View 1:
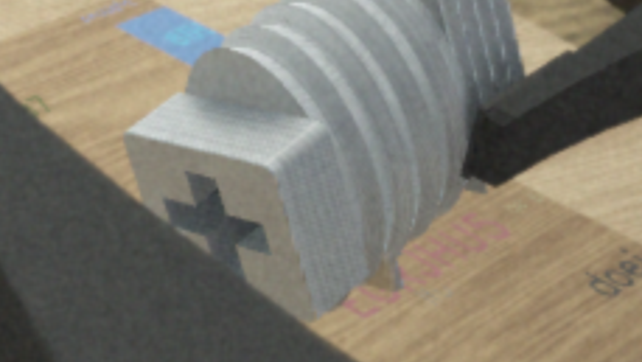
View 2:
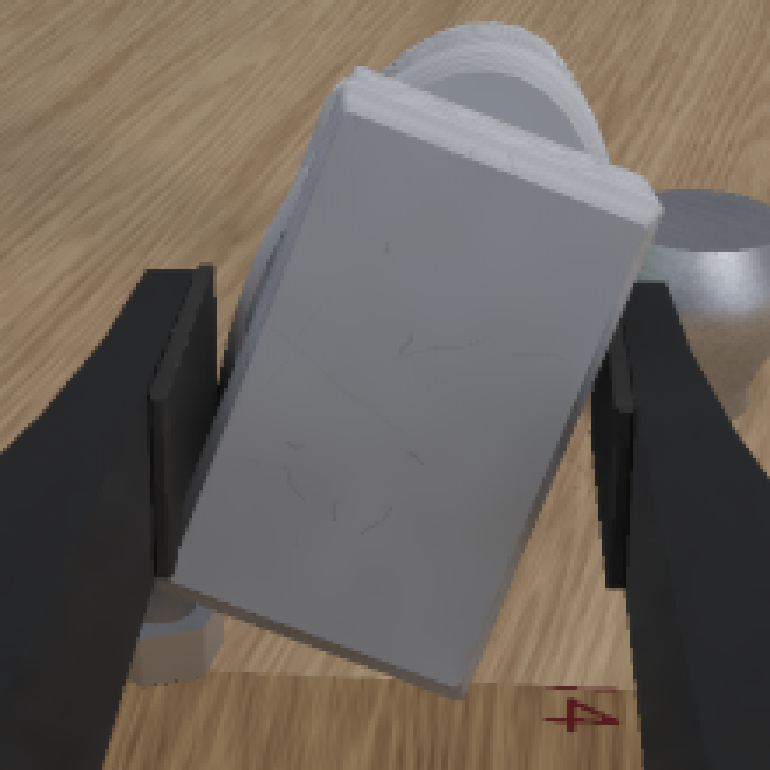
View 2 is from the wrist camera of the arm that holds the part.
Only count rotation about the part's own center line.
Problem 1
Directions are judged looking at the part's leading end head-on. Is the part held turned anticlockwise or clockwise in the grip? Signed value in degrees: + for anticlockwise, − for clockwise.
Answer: 20
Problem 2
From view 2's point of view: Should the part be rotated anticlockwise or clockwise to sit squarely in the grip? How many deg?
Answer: anticlockwise, 20°
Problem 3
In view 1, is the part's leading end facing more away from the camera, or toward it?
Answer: toward
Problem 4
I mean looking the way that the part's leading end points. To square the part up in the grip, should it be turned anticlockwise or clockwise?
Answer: anticlockwise
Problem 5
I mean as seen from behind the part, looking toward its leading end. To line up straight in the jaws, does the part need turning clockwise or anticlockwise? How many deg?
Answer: anticlockwise, 20°
